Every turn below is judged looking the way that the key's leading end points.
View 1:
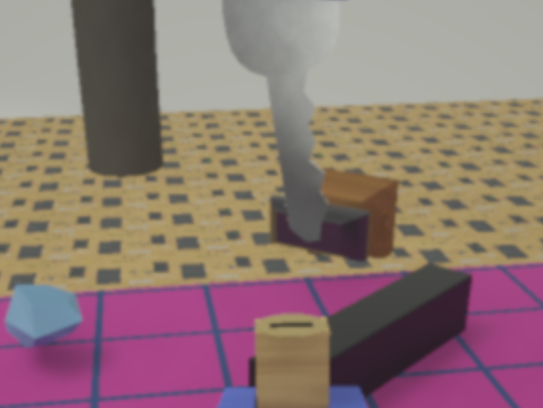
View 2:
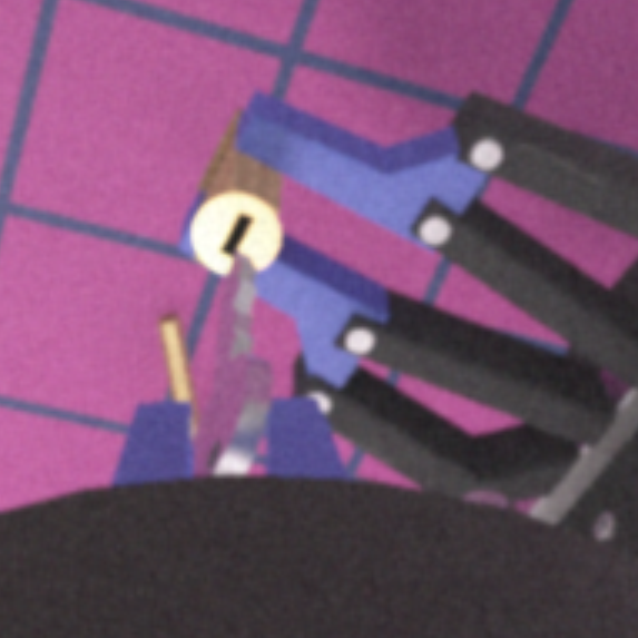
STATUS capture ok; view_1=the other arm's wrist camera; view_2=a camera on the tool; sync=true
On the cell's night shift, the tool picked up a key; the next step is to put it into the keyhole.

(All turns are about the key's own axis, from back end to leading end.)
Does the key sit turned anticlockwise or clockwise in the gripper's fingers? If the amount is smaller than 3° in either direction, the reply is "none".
clockwise
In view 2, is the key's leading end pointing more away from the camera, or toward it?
away
